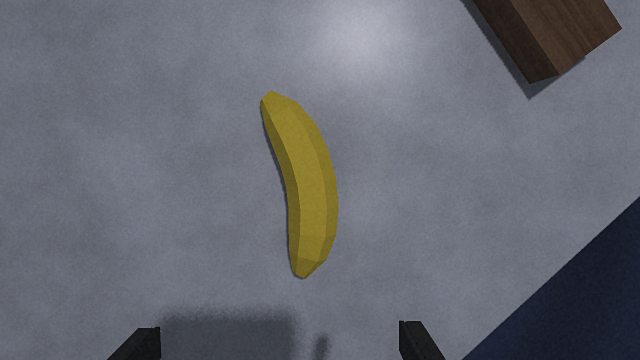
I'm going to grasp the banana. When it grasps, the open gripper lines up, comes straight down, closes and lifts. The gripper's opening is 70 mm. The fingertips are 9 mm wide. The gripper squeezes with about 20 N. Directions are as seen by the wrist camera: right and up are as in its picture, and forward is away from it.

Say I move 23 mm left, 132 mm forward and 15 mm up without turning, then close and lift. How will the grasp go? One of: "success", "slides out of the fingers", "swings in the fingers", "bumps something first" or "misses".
bumps something first

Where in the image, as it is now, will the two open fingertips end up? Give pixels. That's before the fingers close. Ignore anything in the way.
(211, 230) and (320, 228)
